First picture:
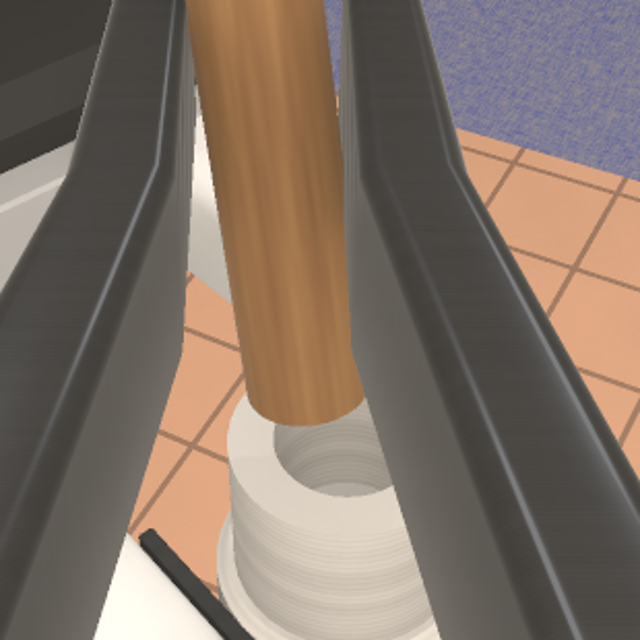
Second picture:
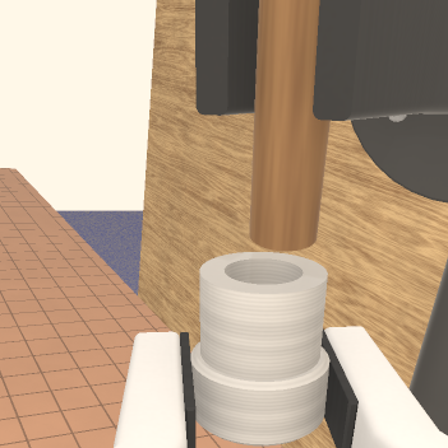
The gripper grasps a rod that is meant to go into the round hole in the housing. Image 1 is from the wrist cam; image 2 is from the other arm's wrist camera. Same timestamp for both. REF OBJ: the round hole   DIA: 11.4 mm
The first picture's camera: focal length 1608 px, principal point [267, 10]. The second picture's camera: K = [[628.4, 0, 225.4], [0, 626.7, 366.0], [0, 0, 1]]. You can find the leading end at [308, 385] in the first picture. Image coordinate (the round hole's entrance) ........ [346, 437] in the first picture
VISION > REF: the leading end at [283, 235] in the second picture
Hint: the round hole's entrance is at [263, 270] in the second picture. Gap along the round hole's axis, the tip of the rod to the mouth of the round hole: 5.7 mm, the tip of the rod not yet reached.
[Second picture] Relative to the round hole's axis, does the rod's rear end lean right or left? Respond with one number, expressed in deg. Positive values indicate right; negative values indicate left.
1
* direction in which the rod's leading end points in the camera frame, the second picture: [-0.02, 0.79, 0.62]
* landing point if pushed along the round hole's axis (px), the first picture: [309, 437]
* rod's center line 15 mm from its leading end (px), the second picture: [291, 124]
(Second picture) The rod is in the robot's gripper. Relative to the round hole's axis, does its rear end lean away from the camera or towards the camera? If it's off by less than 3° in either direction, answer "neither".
towards
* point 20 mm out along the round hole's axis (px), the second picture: [269, 124]
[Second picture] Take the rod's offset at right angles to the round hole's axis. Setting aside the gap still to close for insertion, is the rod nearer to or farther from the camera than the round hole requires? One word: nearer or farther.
nearer
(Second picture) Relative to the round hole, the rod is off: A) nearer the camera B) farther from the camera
A
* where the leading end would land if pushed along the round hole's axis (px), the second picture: [280, 274]
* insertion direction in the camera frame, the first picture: [0.03, 0.83, 0.55]
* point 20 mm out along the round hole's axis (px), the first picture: [346, 243]
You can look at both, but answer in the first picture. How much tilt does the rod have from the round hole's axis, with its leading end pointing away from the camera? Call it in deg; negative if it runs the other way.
-9
